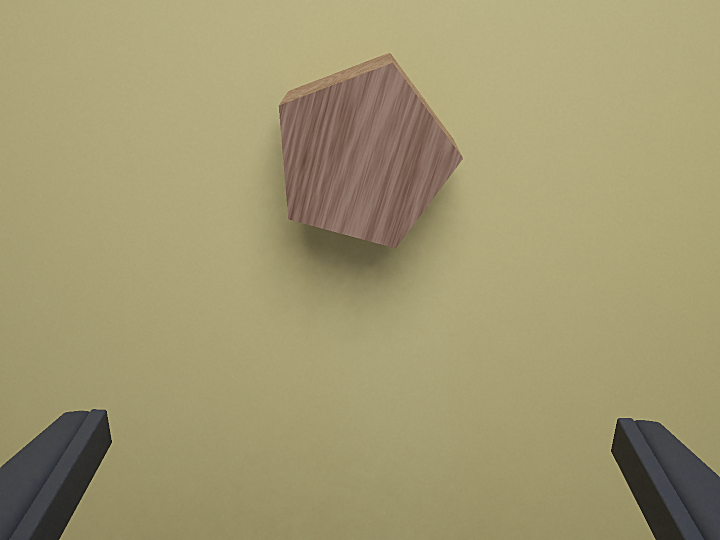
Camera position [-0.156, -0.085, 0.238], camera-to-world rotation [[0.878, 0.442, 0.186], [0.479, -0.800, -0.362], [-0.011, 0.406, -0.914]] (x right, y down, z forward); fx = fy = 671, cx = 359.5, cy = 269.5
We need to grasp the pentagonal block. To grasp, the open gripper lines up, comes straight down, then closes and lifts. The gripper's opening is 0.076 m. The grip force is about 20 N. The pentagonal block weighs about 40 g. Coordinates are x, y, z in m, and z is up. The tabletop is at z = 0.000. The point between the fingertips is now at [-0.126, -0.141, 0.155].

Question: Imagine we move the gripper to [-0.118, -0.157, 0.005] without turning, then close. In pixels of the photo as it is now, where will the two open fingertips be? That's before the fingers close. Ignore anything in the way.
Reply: [261, 212] and [469, 215]

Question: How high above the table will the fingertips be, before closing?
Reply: 0.005 m

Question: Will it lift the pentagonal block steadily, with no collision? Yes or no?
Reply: No
